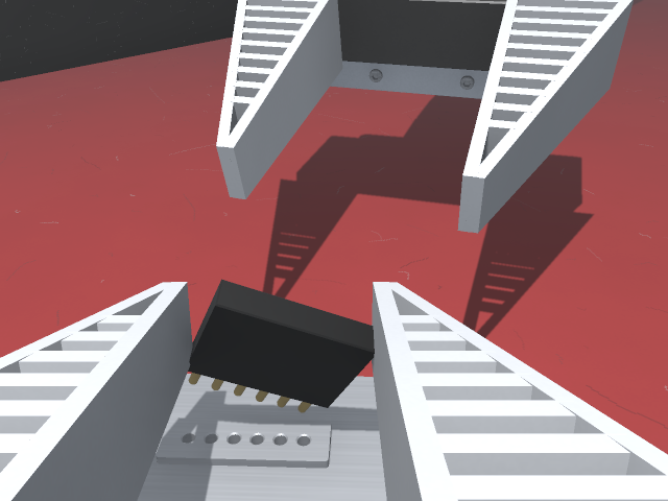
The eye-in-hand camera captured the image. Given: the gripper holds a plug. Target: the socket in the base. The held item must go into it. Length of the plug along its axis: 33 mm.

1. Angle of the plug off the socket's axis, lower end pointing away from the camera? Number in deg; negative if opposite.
+24
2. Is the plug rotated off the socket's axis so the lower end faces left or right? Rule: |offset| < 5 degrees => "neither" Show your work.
Lower end at (248, 395)
30 mm back along its center line: (296, 324)
If it were straight, that would be at (233, 281)
The difference has a component of 53.7 px right
At about 5.23 px/mm, that's 53.7 / 5.23 = 10.3 mm
Its back end leans asin(10.3 / 30) = 20° that way, so its lower end points left
Answer: left
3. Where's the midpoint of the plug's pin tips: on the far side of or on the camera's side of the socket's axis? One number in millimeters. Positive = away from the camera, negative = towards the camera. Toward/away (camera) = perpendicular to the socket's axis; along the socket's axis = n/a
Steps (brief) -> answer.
Lower end at (248, 395), socket at (245, 438)
Gap along the axis ≈ 6.0 mm
Pushed straight in, it lands at (251, 414)
Its miss has a component of 22.4 px away from the camera
Scale that way ≈ 3.3 px/mm
Offset = 22.4 / 3.3 = 6.8 mm
Answer: +6.8
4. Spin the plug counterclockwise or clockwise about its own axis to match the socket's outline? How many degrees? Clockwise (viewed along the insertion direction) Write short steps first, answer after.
Across its lower end, its midline runs from (190, 379) to (304, 409)
Matched to the socket, that would run from (190, 376) to (304, 412)
So it's rolled about 3° counterclockwise
Answer: 3 degrees clockwise
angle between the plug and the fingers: 63 degrees
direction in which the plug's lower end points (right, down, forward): [-0.39, 0.61, 0.69]
